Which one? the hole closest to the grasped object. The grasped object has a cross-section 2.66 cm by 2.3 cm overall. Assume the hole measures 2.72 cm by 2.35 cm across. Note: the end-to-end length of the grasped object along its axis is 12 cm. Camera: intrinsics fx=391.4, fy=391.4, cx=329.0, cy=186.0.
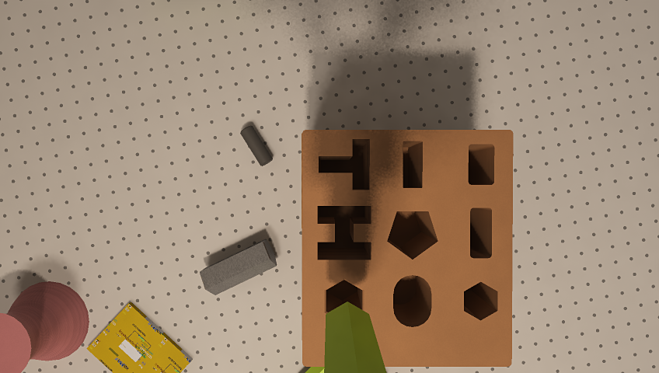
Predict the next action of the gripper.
It's lined up and straight, so slide it straight in.
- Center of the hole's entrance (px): (344, 301)
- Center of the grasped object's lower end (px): (347, 326)
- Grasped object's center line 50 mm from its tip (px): (353, 372)
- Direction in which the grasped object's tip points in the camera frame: [0.00, -0.01, 1.00]
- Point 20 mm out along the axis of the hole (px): (345, 311)
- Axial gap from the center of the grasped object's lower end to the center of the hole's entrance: 43.3 mm
